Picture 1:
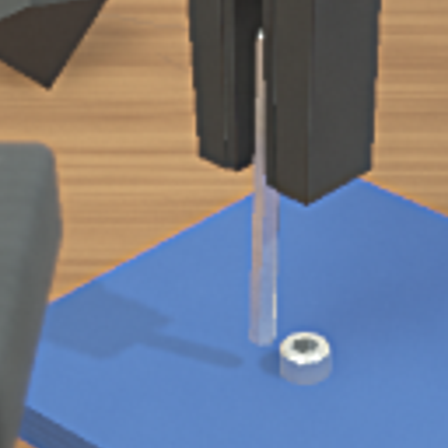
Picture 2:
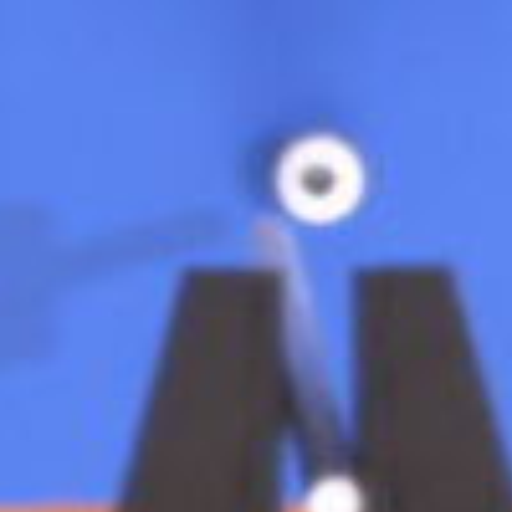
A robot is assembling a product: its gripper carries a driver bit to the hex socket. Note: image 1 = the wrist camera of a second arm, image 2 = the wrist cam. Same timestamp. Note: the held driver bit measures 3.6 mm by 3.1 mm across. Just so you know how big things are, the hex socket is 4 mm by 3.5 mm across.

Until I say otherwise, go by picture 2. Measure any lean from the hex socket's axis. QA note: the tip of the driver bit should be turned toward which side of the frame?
Right
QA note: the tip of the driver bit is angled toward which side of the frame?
Left
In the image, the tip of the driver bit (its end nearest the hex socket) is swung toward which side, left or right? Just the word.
left
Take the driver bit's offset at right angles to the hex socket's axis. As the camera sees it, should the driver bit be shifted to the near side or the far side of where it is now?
the near side
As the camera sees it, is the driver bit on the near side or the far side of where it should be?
the far side
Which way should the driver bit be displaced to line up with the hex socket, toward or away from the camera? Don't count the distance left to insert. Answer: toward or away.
toward
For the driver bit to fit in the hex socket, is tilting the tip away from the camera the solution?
Yes
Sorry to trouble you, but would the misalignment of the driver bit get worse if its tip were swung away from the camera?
No
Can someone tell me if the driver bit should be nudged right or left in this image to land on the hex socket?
It should be nudged right.
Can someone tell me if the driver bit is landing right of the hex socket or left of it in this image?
It's landing left of it.
